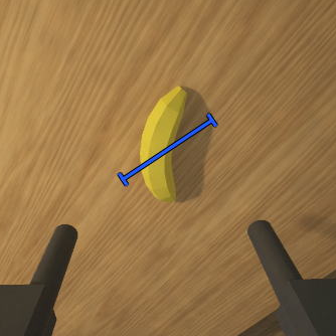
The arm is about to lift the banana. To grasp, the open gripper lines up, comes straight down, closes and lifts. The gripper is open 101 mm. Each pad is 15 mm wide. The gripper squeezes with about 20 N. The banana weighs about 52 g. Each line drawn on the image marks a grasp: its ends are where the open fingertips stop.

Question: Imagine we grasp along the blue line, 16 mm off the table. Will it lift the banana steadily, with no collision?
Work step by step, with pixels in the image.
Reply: Open fingertips: (123, 179) and (212, 120)
Way in: clear.
The fingers overlap it by 10 mm from their tips.
They meet a corner or a slope.
That's too steep for friction to hold.
Answer: No.
